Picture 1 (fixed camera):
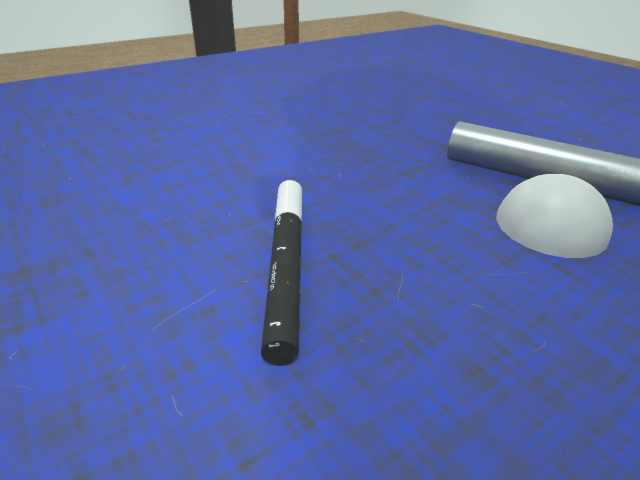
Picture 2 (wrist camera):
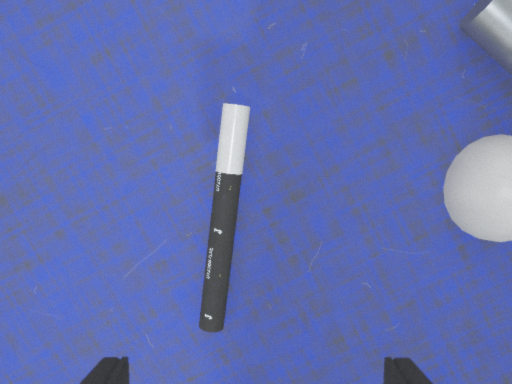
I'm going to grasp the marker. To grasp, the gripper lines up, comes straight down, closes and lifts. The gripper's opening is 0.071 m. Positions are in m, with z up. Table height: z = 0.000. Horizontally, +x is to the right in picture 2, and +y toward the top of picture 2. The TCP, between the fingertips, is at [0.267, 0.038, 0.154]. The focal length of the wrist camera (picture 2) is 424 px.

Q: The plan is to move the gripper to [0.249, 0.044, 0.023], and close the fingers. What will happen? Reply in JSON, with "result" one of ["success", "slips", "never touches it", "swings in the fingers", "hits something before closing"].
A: {"result": "never touches it"}

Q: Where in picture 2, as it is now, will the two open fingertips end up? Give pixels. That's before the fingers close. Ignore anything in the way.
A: [164, 236] and [285, 236]
